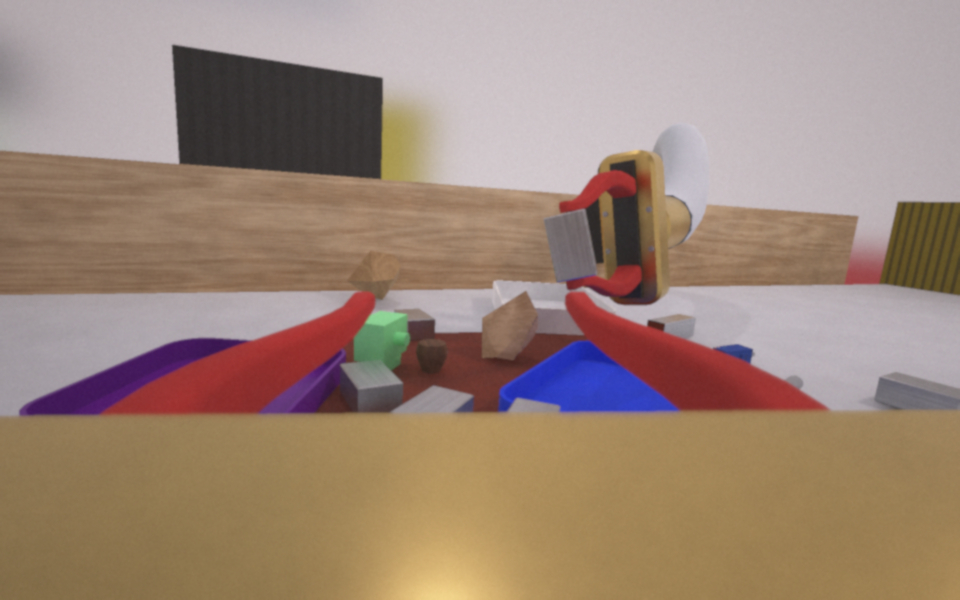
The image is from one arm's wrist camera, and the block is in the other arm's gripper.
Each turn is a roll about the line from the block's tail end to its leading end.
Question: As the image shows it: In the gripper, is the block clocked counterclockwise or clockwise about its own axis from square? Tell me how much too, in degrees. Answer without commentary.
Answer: Counterclockwise, 6°

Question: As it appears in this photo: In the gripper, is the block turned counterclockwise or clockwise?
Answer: Counterclockwise

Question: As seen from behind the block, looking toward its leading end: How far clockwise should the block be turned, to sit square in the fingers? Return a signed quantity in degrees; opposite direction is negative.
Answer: -6
